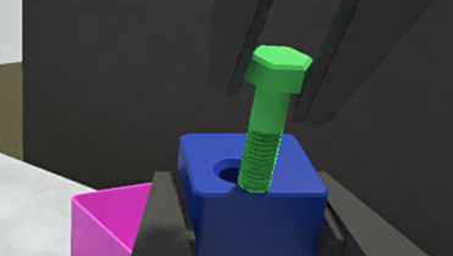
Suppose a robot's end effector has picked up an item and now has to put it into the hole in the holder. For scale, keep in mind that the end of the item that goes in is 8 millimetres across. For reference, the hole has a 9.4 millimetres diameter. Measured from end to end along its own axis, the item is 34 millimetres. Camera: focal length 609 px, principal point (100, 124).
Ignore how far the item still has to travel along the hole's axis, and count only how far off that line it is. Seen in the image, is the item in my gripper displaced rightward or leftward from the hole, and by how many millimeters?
Rightward, 4.1 mm

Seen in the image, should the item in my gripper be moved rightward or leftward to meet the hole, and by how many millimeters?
Leftward, 4.1 mm

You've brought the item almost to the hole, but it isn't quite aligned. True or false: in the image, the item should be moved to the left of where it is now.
True

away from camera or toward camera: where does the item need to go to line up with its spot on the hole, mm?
away from camera, 6.2 mm

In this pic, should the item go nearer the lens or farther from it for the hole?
Farther

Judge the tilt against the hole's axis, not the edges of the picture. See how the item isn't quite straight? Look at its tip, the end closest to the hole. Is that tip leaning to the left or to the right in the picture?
Left

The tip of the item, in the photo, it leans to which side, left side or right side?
left
